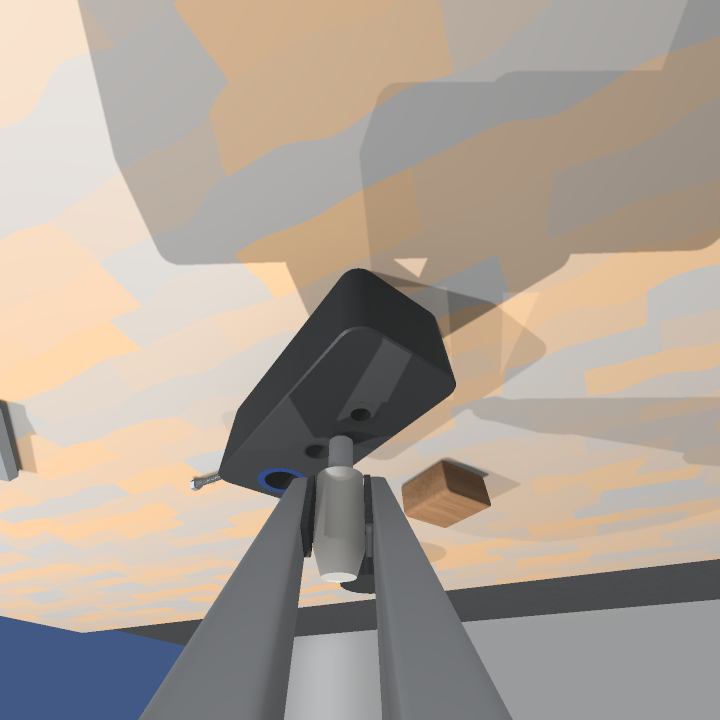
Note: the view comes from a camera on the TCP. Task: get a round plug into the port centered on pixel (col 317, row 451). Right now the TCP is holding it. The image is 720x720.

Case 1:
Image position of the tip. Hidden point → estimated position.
[341, 439]
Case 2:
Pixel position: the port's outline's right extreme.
[329, 452]
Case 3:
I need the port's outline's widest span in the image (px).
24 px
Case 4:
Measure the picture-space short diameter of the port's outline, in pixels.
13 px
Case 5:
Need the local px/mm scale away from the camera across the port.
1.5
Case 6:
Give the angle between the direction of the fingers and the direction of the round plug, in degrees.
21 deg
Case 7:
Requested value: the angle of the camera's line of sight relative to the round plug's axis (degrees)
57 deg
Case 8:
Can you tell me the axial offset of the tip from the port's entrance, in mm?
1.6 mm
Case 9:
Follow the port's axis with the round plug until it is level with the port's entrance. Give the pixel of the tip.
[341, 435]
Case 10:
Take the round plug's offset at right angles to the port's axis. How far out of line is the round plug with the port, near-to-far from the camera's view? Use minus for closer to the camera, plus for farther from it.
-10.7 mm
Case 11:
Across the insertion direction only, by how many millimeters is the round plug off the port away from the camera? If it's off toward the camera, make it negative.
-10.7 mm
